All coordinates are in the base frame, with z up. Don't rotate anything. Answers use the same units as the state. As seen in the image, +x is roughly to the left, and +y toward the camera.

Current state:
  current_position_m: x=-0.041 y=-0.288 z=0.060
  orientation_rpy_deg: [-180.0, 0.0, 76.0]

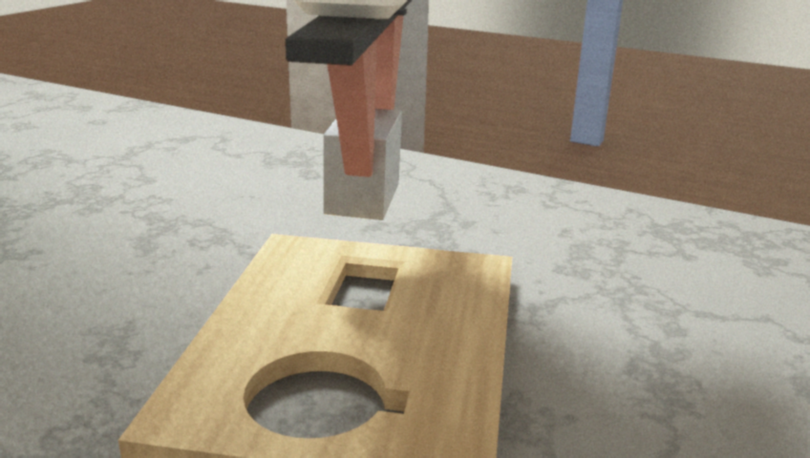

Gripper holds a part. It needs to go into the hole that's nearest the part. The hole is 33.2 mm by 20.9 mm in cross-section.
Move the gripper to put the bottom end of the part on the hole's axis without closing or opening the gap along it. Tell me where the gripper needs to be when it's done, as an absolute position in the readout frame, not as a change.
x=-0.041 y=-0.288 z=0.060
